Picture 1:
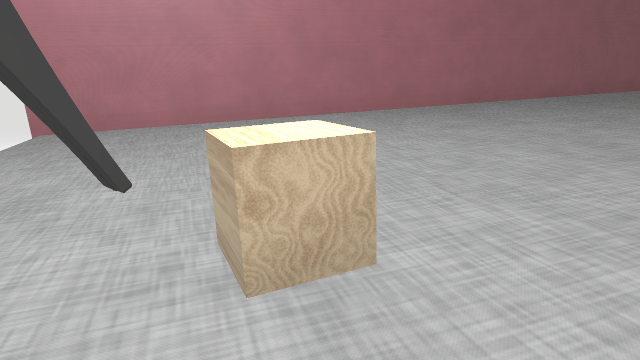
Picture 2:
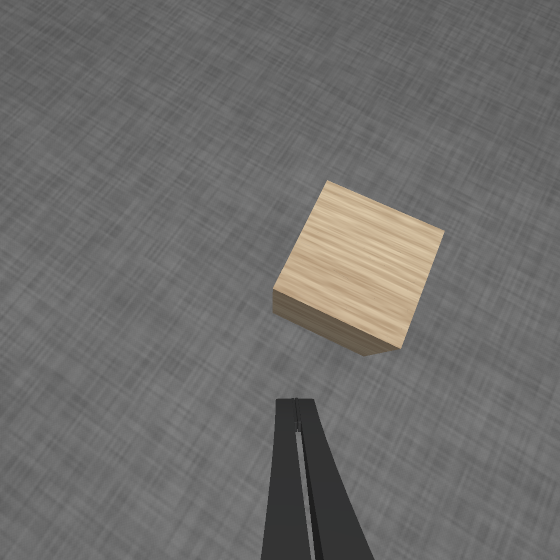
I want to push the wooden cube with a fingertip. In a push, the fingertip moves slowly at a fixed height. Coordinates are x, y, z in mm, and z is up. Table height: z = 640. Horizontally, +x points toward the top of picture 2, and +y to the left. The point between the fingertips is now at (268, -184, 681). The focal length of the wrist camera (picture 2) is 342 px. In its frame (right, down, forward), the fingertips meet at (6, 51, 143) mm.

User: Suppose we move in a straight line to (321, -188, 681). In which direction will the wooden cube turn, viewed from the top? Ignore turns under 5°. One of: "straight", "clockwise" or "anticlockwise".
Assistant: clockwise

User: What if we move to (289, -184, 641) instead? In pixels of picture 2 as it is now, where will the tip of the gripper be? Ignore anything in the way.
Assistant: (289, 355)
